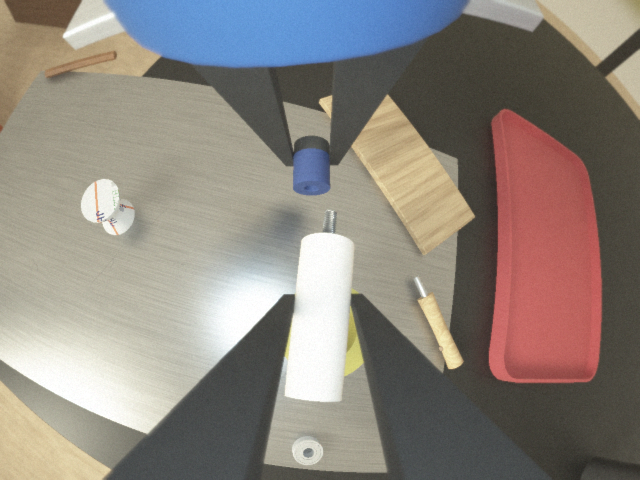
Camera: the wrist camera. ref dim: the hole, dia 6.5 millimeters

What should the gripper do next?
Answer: Swing the gripped handle's tail end 6° right and 11° away from the camera, pivoting on its tip. Move the gripped handle 9 mm left and 4 mm away from the camera. Then guide it straight in.

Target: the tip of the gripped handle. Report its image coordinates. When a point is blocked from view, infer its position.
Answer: (330, 212)

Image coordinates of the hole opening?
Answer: (311, 188)

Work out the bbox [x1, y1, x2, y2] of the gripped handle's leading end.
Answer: [324, 209, 337, 215]

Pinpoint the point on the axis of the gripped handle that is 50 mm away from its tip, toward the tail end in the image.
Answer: (320, 322)

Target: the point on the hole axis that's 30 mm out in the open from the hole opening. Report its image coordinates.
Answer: (311, 249)

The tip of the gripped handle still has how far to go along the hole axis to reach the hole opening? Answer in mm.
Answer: 14 mm

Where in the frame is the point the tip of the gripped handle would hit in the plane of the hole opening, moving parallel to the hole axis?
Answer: (330, 184)

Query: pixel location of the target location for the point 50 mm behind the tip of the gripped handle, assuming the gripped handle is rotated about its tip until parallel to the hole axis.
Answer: (332, 324)
